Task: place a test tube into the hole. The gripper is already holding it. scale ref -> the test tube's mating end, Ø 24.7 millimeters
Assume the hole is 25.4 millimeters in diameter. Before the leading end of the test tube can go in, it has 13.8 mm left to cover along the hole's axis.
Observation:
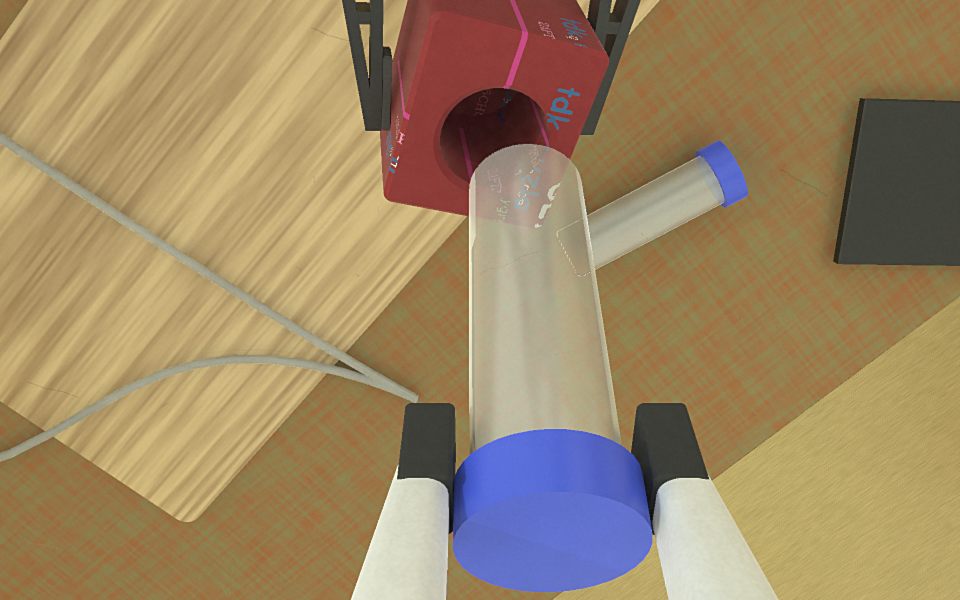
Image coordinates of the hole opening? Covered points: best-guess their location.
(495, 142)
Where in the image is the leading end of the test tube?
(525, 188)
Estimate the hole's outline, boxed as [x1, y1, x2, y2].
[441, 91, 550, 190]
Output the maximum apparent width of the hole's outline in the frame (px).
111 px
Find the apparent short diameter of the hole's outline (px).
97 px
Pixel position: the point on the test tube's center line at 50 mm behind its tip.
(538, 361)
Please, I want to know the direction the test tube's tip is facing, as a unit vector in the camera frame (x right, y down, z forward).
[-0.01, -0.71, 0.70]
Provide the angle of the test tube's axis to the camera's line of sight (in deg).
38°
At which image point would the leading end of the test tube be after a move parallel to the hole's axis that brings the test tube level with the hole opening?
(515, 156)
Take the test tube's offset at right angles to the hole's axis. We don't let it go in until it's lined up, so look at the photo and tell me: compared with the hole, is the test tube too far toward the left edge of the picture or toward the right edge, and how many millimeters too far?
Toward the right edge, 3.5 mm
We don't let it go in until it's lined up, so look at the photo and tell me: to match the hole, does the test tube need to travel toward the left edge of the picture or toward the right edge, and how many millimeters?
Toward the left edge, 3.5 mm
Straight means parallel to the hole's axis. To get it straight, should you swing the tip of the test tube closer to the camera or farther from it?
farther
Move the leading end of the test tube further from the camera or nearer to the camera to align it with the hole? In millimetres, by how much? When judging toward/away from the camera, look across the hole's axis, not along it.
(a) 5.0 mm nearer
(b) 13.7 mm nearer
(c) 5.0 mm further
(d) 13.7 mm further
a
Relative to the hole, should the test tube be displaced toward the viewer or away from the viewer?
Toward the viewer
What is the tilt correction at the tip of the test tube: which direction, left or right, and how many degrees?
Left, 8°
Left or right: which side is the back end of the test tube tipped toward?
Left
